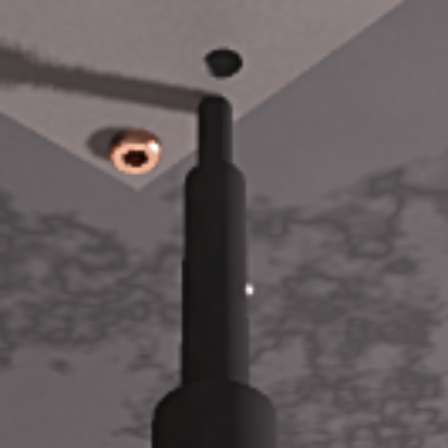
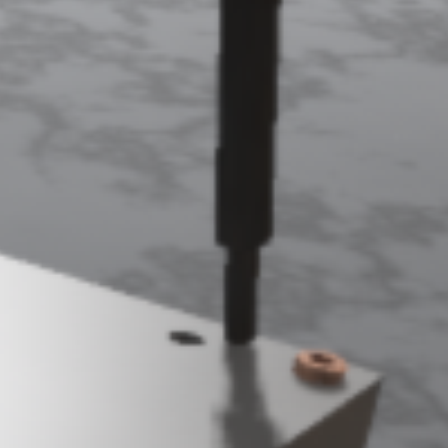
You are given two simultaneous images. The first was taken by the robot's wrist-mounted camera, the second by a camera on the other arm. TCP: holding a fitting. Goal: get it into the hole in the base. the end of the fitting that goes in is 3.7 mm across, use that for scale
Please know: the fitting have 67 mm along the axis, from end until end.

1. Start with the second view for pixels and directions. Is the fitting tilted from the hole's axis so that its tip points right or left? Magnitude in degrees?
right, 9°
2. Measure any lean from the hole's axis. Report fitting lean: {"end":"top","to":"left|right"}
{"end":"top","to":"left"}
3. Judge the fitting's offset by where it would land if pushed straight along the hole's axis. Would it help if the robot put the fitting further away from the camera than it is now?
No
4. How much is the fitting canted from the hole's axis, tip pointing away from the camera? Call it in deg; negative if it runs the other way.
7
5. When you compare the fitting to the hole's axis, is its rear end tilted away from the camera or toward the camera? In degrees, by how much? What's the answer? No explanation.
toward, 7°
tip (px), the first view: [215, 108]
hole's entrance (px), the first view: [222, 63]
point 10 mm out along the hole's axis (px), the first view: [227, 139]
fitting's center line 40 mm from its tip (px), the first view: [215, 387]
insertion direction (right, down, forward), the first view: [-0.06, -0.92, 0.39]
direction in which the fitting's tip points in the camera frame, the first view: [0.00, -0.83, 0.56]
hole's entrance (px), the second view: [186, 338]
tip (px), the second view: [239, 337]
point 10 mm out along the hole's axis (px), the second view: [202, 255]
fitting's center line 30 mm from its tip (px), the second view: [247, 88]
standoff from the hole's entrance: 1 mm
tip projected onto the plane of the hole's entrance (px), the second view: [238, 341]
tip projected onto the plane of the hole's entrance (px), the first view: [214, 104]
